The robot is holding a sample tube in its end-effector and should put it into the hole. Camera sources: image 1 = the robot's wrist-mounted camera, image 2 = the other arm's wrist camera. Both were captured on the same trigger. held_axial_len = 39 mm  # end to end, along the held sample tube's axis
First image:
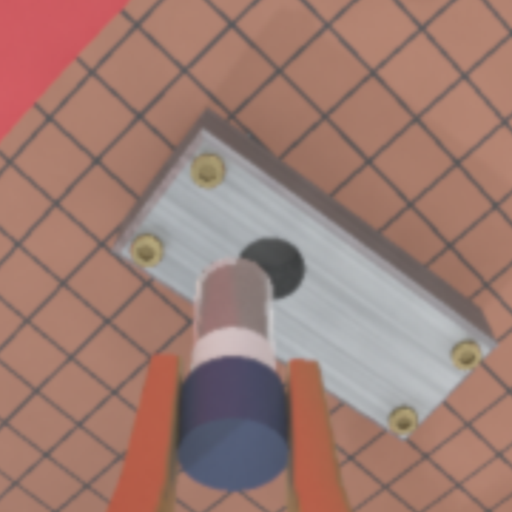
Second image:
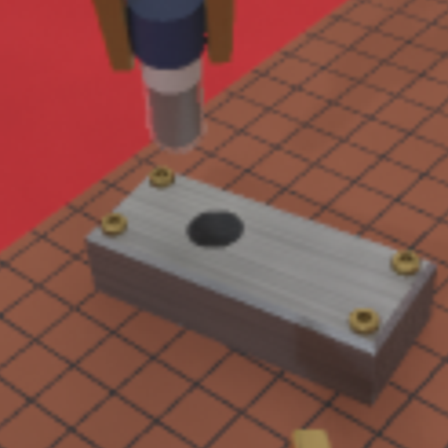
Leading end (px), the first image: (233, 284)
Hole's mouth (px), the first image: (270, 269)
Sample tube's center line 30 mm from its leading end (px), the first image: (233, 408)
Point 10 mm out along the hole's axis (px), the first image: (271, 291)
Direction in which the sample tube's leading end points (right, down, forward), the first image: [-0.04, -0.61, 0.79]
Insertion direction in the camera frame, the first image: [-0.03, -0.43, 0.90]
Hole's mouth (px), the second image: (215, 229)
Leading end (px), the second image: (177, 134)
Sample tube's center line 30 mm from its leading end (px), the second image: (168, 31)
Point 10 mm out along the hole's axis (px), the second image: (212, 196)
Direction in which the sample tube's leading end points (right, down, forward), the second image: [0.05, 0.52, 0.85]
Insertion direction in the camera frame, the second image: [0.08, 0.68, 0.73]
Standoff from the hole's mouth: 22.9 mm
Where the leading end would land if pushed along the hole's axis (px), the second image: (185, 211)
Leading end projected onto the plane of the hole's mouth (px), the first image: (236, 234)
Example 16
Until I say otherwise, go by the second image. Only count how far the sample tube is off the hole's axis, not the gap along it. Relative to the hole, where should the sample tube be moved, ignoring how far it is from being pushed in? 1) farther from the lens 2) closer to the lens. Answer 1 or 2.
2
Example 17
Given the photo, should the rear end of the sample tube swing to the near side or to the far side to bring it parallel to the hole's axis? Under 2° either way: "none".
Far side
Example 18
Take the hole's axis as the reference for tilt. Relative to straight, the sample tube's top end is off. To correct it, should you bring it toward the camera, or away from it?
away
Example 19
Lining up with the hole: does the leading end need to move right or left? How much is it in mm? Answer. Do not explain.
Right, 6.7 mm
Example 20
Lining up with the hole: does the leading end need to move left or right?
Right
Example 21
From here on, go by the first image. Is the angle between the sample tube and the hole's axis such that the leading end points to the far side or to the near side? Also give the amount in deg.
Near side, 11.9°
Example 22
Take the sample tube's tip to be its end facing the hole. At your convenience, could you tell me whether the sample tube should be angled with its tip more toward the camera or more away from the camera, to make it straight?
Away
